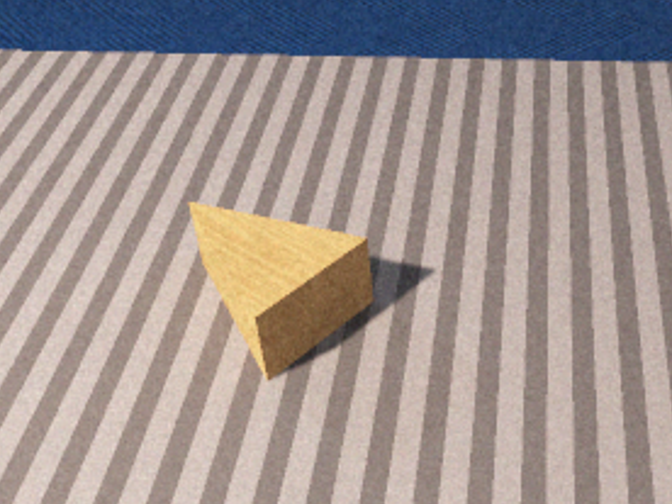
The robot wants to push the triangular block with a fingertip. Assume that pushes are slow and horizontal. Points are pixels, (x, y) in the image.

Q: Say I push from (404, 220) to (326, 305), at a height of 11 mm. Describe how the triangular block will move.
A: It slides, and turns clockwise by about 35° (seen from above).
